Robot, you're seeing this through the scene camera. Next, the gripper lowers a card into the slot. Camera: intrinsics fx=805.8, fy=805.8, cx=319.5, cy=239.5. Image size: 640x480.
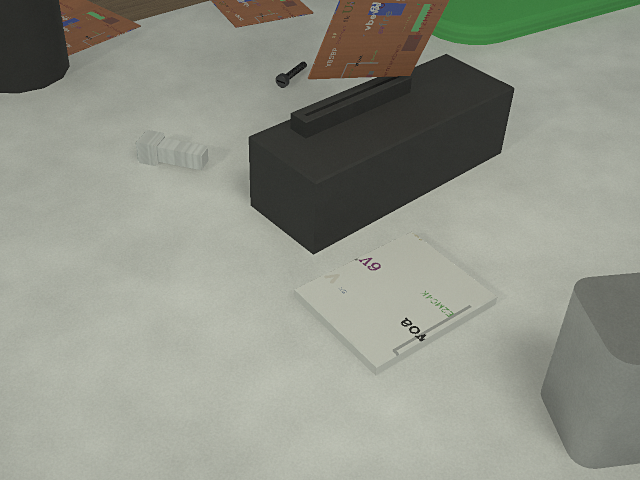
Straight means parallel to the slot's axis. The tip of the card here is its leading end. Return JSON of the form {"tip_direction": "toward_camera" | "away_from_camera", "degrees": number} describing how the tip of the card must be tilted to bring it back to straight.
{"tip_direction": "toward_camera", "degrees": 5}
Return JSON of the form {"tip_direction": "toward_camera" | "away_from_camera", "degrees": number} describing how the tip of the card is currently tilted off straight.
{"tip_direction": "away_from_camera", "degrees": 5}
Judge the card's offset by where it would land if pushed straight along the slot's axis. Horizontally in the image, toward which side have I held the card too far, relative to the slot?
The right.
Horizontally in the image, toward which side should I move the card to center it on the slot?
The left.
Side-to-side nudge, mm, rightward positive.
-2.6 mm
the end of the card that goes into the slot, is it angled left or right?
left
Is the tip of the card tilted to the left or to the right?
The tip is tilted to the left.
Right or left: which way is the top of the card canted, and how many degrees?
Right, 18 degrees
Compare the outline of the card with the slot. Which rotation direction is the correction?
Counterclockwise
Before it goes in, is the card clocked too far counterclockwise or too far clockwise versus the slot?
clockwise
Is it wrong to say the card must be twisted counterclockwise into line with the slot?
No
